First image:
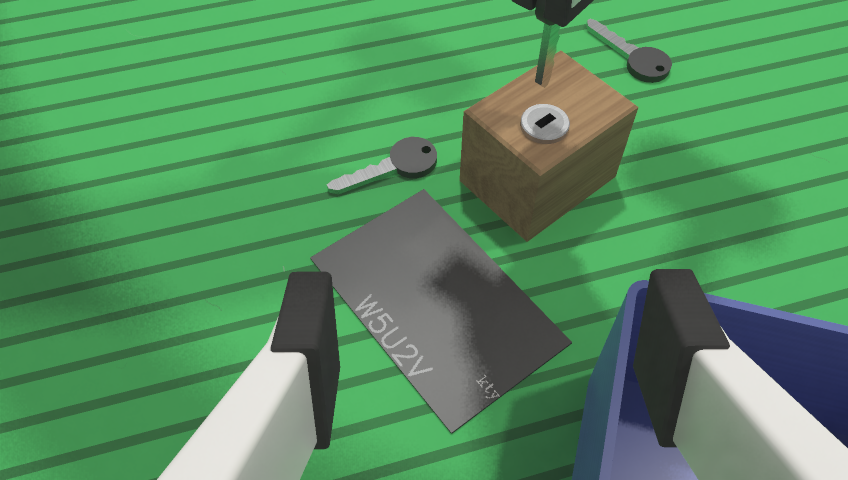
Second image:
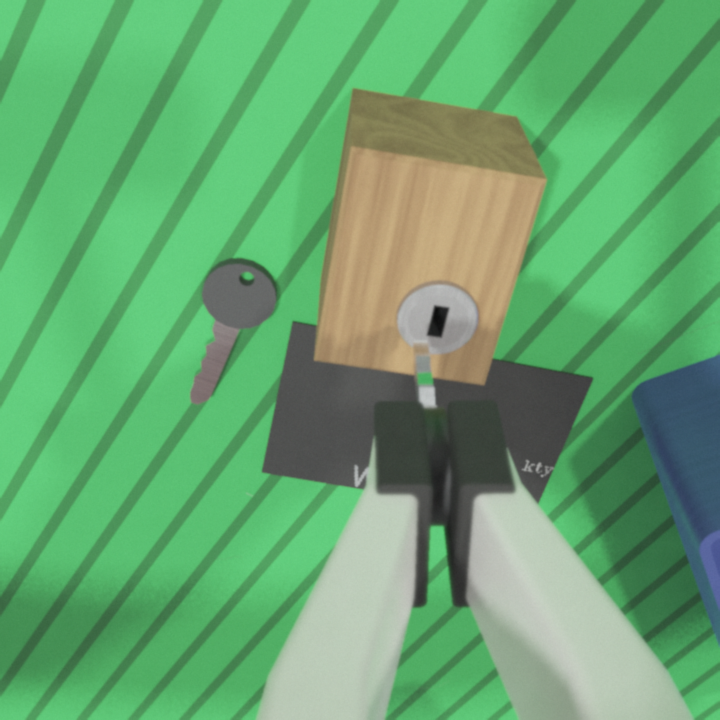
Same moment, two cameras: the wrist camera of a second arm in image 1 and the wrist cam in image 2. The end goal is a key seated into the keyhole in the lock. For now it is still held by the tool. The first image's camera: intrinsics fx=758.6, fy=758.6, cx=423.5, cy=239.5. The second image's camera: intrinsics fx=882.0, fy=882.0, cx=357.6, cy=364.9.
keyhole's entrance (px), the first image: (545, 120)
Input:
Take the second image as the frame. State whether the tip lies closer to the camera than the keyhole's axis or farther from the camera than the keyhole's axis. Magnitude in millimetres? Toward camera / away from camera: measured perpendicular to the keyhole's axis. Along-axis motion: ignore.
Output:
closer, 2.9 mm
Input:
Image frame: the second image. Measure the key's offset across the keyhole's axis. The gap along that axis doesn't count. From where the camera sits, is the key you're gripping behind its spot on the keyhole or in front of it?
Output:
In front
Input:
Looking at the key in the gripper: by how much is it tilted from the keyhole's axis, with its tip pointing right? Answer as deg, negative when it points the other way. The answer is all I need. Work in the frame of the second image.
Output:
0
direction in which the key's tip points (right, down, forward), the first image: [0.00, 0.56, 0.83]
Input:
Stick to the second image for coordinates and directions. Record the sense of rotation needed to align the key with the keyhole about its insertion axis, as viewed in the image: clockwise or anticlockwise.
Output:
clockwise
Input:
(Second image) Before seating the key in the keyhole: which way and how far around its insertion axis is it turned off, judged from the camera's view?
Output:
counterclockwise 10°
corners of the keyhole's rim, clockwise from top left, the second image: (434, 304), (449, 307), (441, 338), (426, 335)
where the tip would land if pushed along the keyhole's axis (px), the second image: (416, 312)
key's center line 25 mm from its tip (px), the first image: (553, 26)
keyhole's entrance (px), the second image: (438, 321)
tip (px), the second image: (420, 344)
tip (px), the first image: (542, 84)
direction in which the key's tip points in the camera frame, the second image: [0.00, -0.55, 0.84]
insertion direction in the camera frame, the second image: [0.00, -0.55, 0.84]
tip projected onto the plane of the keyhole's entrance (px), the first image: (538, 111)
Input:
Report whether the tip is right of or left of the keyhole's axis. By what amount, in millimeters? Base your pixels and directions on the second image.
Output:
left, 4.3 mm
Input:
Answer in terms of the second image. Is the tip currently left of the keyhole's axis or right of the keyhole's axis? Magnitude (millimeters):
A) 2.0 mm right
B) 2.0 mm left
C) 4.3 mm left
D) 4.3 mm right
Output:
C
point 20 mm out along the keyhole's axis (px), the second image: (445, 373)
